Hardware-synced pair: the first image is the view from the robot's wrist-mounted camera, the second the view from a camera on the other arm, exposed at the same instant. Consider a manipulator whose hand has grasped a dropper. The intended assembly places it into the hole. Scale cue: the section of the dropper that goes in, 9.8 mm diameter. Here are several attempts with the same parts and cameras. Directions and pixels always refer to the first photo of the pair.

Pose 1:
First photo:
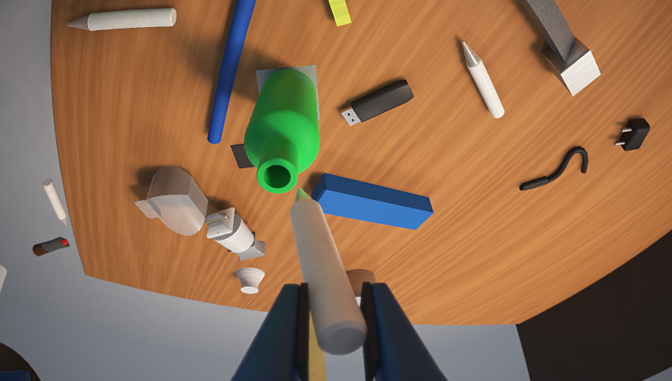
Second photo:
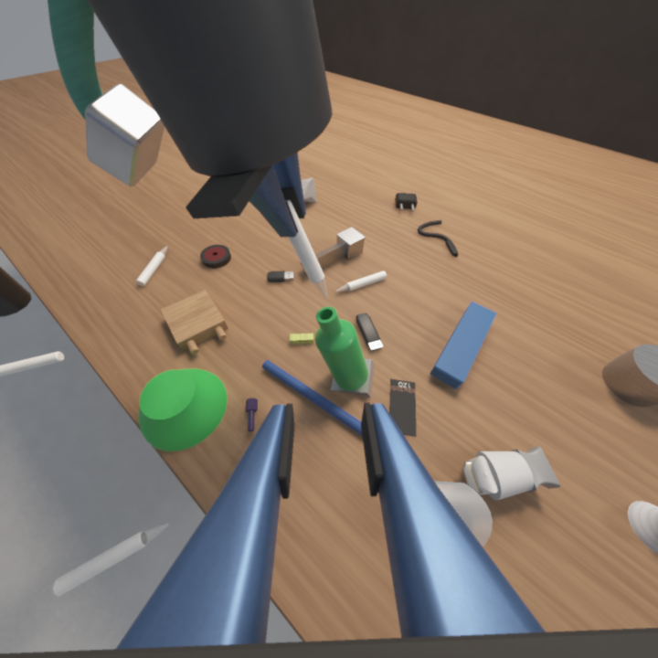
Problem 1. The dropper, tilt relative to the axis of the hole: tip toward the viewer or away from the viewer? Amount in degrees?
10° away

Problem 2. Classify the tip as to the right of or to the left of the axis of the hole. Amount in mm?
9.3 mm right
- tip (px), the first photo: (299, 189)
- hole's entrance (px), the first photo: (277, 176)
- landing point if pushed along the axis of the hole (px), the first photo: (299, 177)

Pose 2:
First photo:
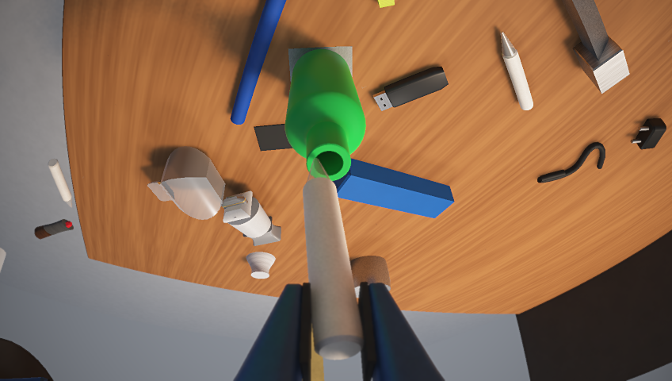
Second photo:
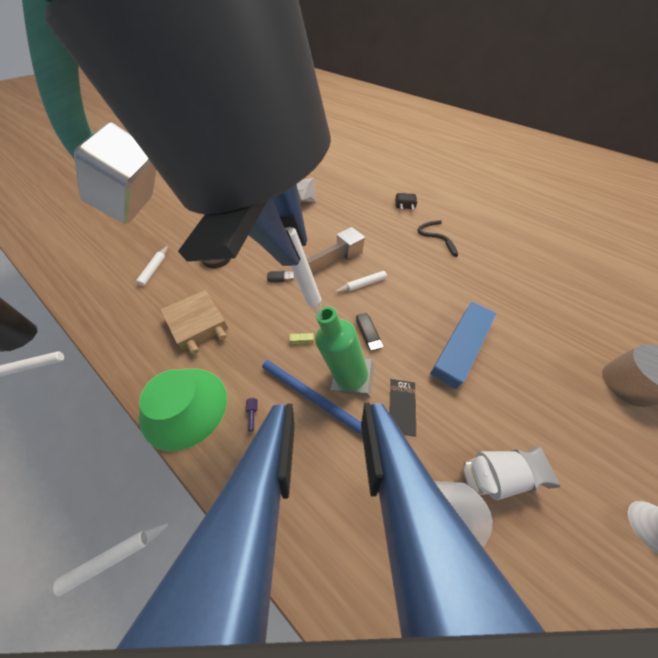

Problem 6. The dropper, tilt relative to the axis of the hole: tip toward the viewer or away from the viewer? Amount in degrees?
0°

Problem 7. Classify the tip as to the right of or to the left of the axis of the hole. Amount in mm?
4.7 mm left

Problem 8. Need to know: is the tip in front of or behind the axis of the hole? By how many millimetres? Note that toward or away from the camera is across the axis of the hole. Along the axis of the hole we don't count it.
2.9 mm in front
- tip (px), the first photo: (315, 160)
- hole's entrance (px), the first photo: (328, 163)
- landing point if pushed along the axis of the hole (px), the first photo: (315, 157)

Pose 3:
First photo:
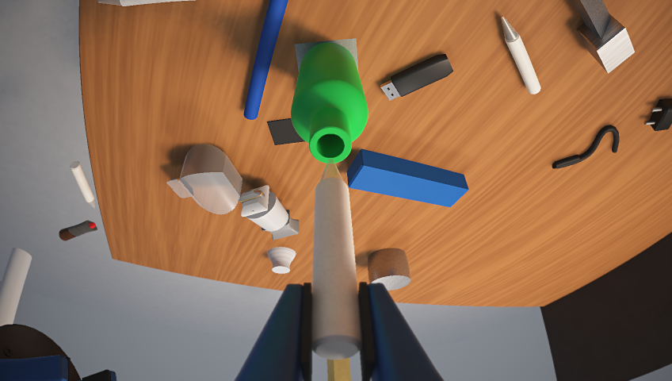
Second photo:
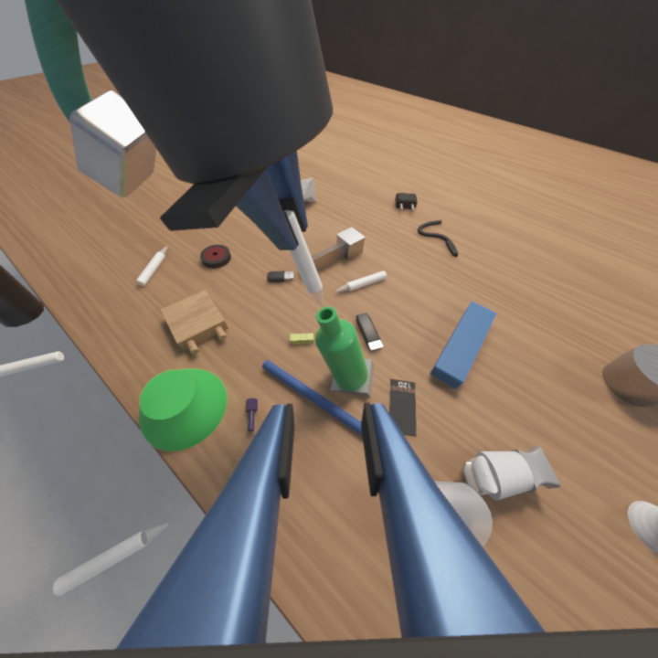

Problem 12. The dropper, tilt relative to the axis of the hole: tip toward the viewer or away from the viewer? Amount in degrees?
0°

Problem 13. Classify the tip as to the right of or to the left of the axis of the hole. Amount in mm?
0.0 mm

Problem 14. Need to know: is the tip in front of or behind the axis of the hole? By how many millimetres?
0.0 mm
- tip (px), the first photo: (330, 160)
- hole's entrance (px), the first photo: (330, 146)
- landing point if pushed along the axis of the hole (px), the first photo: (330, 146)
